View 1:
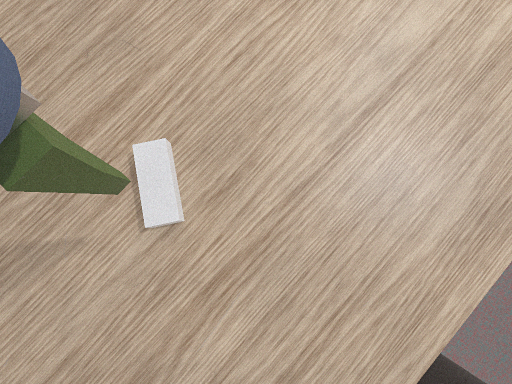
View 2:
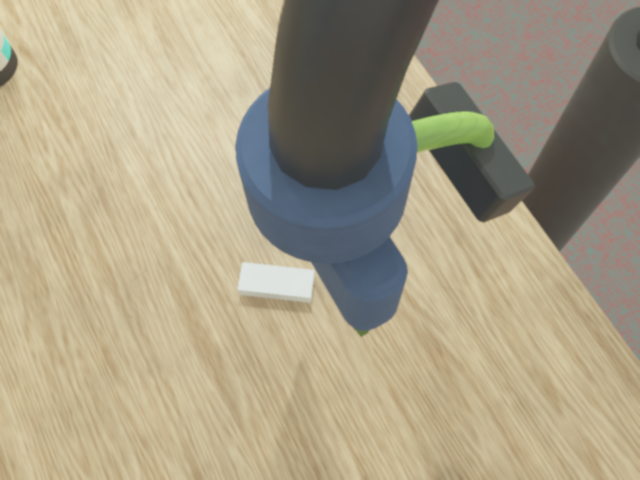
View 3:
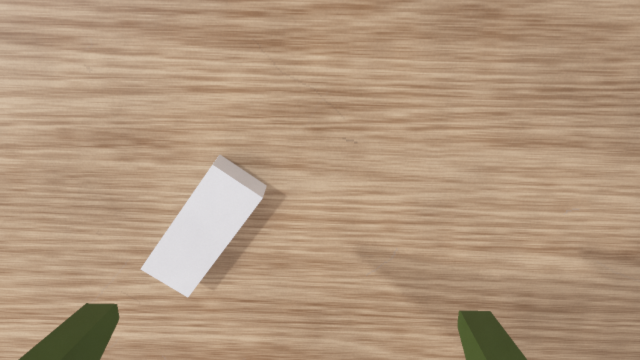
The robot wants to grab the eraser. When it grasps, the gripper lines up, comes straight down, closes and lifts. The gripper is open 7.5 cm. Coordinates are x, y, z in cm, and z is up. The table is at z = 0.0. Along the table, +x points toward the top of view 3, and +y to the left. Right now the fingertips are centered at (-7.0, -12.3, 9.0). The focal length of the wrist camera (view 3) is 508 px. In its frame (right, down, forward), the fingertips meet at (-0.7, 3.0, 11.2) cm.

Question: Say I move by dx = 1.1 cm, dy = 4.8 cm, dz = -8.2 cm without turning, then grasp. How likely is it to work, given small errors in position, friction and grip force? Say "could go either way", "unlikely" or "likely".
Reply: unlikely
